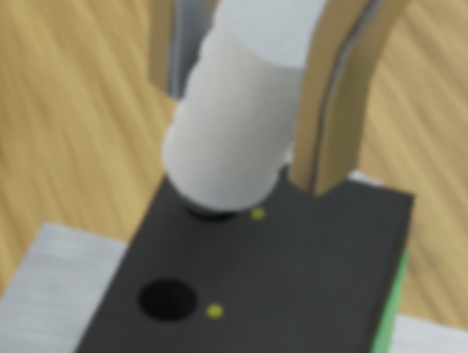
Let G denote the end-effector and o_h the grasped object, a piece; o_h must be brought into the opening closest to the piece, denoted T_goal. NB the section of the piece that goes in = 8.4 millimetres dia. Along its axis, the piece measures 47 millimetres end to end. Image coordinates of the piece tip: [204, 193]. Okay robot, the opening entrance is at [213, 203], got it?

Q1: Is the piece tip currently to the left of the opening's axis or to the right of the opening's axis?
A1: Left
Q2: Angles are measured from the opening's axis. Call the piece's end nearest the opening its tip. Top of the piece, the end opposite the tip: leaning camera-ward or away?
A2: Camera-ward
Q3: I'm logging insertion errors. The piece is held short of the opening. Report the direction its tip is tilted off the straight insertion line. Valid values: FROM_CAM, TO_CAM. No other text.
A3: FROM_CAM
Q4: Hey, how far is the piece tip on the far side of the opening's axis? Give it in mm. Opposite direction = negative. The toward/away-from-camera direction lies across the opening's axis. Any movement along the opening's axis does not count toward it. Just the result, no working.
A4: 1
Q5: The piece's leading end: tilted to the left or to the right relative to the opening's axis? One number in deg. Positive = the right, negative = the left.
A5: -12
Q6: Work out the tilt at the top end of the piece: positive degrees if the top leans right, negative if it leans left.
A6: +12°
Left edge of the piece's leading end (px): [180, 188]
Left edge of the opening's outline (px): [184, 201]
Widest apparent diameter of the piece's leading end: 50 px
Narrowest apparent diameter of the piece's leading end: 41 px
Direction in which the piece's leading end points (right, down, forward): [-0.22, 0.50, 0.84]
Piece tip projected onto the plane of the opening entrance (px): [204, 199]
